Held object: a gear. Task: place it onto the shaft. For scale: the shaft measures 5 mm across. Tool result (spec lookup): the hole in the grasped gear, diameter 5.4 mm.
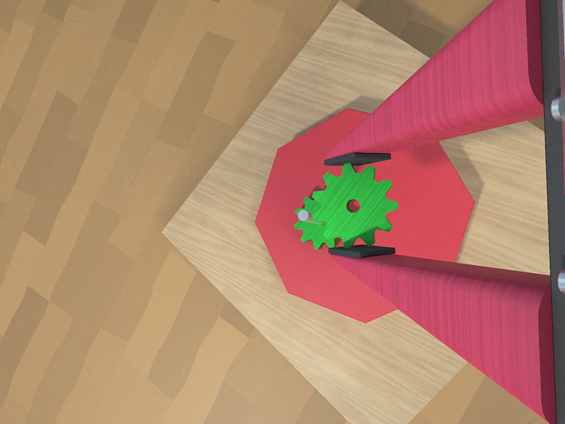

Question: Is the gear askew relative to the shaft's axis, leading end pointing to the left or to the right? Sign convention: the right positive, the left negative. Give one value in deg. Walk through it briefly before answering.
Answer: Leading end at (355, 205)
10 mm back along its center line: (353, 205)
If it were straight, that would be at (353, 203)
The difference has a component of 0.0 px to the left
At about 2.55 px/mm, that's 0.0 / 2.55 = 0.0 mm
Its rear end leans asin(0.0 / 10) = 0° that way
So: 0
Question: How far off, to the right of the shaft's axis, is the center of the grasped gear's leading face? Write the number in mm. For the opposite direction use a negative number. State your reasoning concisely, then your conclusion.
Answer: Leading end at (355, 205), shaft at (303, 215)
Gap along the axis ≈ 8.2 mm
Pushed straight on, it lands at (357, 207)
Its miss has a component of 54.1 px to the right
Scale that way ≈ 2.2 px/mm
Offset = 54.1 / 2.2 = 24.6 mm
So: 24.6
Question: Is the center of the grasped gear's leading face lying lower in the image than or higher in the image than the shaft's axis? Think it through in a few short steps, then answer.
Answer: Leading end at (355, 205), shaft at (303, 215)
Gap along the axis ≈ 8.2 mm
Pushed straight on, it lands at (357, 207)
Its miss has a component of 7.1 px toward the top of the picture
Scale that way ≈ 2.2 px/mm
Offset = 7.1 / 2.2 = 3.2 mm
So: Higher
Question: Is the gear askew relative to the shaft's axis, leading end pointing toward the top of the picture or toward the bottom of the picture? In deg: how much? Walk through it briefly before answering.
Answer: Leading end at (355, 205)
10 mm back along its center line: (353, 205)
If it were straight, that would be at (353, 203)
The difference has a component of 2.2 px toward the bottom of the picture
At about 2.5 px/mm, that's 2.2 / 2.5 = 0.9 mm
Its rear end leans asin(0.9 / 10) = 5° that way, so its leading end points toward the top of the picture
So: 5° up
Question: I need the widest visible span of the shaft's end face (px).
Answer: 11
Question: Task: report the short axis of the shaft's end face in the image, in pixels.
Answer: 10
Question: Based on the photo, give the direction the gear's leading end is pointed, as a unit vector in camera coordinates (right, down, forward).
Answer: [0.28, -0.03, 0.96]
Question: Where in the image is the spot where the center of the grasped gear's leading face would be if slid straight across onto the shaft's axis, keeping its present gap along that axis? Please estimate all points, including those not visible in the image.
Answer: (299, 214)
